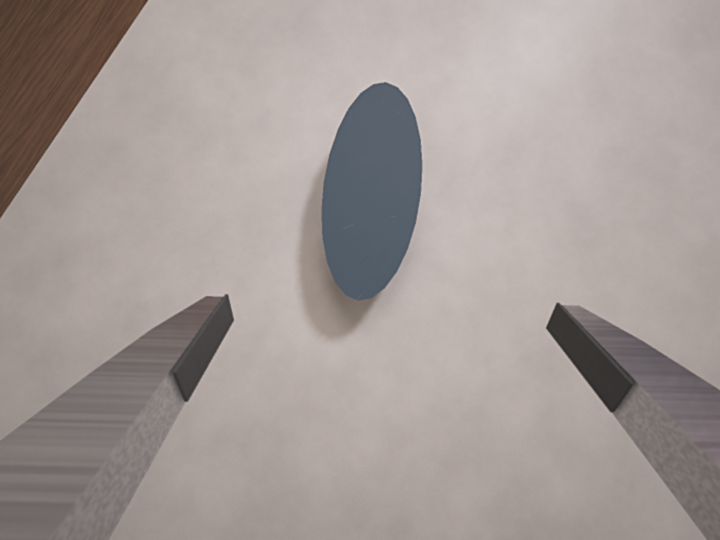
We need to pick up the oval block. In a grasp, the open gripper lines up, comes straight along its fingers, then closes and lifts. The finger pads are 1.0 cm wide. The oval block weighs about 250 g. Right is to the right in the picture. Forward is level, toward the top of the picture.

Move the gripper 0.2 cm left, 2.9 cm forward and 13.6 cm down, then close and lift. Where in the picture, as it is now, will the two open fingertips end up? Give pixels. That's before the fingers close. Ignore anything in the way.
(305, 261) and (433, 264)

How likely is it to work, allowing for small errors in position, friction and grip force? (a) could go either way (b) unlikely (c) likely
a

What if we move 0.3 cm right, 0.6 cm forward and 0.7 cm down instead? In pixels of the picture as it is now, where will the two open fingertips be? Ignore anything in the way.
(251, 289) and (546, 296)

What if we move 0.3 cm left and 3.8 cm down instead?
(261, 303) and (487, 309)

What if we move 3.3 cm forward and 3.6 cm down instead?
(269, 226) and (493, 232)

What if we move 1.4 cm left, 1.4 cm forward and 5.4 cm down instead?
(251, 273) and (451, 279)
